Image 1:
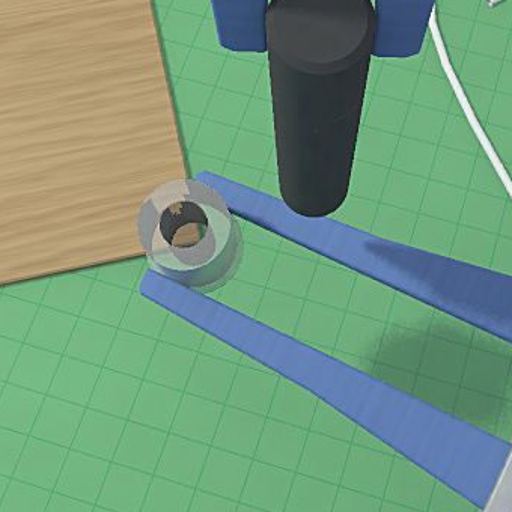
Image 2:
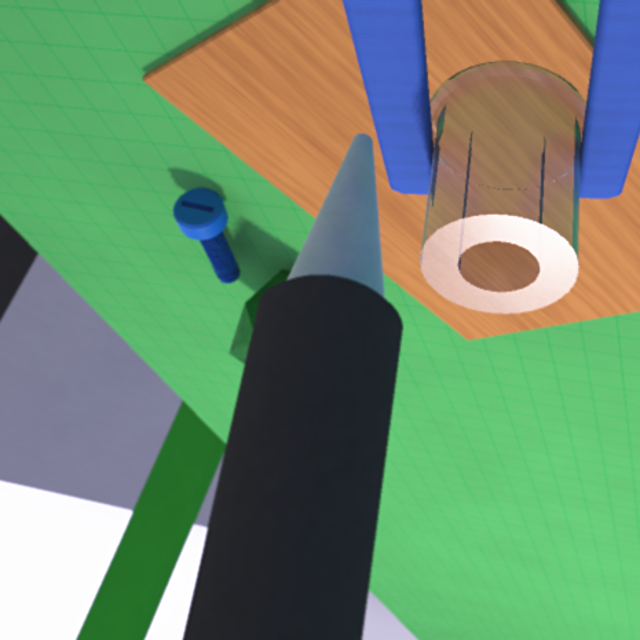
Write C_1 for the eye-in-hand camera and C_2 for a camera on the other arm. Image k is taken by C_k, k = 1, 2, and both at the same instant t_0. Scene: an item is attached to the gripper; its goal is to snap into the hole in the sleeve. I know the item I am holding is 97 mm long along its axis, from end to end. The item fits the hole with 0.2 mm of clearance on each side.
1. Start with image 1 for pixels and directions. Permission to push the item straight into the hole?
Not yet. Shift the item 26.4 mm left and 2.1 mm down in the image. Then push it straight in.
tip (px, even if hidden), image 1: [312, 210]
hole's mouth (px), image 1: [183, 224]
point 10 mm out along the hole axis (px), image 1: [178, 213]
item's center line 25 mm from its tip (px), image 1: [314, 179]
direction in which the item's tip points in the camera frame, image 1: [0.02, 0.20, 0.98]
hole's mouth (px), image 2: [498, 267]
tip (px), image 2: [363, 140]
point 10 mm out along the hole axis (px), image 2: [494, 336]
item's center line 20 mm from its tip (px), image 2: [334, 302]
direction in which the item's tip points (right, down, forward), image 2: [0.05, -0.85, 0.53]
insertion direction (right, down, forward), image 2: [0.05, -0.85, 0.53]
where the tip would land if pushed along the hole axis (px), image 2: [366, 121]
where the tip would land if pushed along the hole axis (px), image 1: [312, 213]
